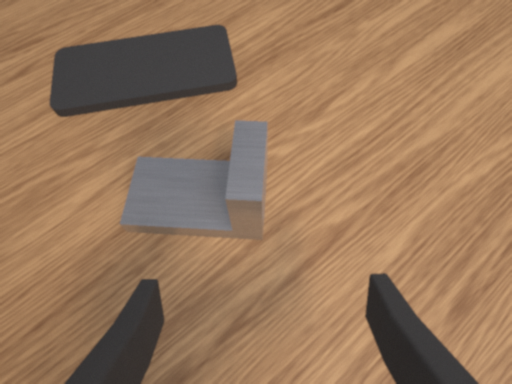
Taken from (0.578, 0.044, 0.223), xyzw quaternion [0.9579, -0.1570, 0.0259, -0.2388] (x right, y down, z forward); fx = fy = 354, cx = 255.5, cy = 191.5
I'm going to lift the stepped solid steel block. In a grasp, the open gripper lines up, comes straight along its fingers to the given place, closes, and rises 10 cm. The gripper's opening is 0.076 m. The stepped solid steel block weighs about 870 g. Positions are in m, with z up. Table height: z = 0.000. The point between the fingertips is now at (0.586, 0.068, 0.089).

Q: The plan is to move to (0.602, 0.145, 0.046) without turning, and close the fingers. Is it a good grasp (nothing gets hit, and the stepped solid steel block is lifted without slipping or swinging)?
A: Yes.
